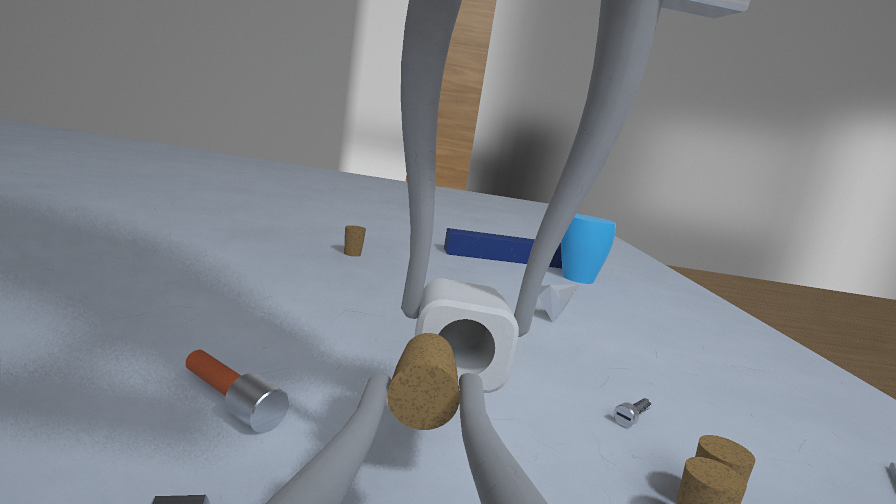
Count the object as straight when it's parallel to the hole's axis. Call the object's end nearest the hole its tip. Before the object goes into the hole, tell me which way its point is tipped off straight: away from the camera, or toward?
Toward
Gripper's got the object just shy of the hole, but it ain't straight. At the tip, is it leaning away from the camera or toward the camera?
Toward
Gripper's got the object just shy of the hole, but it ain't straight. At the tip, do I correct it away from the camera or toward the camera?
Away
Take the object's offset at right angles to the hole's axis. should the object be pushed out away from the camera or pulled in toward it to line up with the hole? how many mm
pulled in toward the camera, 1.3 mm
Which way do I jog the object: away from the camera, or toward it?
toward
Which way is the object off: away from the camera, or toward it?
away
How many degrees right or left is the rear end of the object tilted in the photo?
3° left.
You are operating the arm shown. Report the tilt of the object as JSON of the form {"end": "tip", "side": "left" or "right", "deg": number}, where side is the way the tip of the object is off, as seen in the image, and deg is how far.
{"end": "tip", "side": "right", "deg": 3}
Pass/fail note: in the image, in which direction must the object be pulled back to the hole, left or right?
Right
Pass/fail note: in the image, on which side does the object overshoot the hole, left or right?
Left
